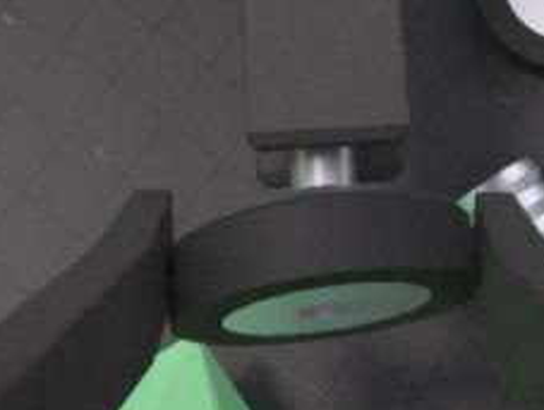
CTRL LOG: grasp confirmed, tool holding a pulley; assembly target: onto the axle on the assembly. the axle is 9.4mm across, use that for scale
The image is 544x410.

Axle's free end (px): (324, 194)
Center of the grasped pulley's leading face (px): (317, 238)
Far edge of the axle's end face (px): (324, 203)
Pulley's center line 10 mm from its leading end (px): (327, 309)
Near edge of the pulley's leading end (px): (315, 193)
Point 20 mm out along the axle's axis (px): (331, 338)
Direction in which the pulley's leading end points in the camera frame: [-0.14, -0.89, 0.44]
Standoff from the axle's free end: 6 mm
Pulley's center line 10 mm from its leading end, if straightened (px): (321, 309)
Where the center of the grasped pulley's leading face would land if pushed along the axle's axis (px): (315, 197)
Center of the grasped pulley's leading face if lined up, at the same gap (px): (326, 235)
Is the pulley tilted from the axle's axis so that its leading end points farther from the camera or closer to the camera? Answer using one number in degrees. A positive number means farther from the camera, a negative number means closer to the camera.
0
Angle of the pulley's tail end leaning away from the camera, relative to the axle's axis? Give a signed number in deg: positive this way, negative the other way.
0
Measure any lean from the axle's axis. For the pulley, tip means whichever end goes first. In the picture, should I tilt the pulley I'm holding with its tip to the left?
No
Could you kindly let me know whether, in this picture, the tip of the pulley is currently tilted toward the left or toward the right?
The tip is tilted toward the left.
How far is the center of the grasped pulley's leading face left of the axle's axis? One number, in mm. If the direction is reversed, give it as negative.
1
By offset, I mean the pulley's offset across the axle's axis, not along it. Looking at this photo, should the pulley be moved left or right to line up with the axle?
It should be moved right.
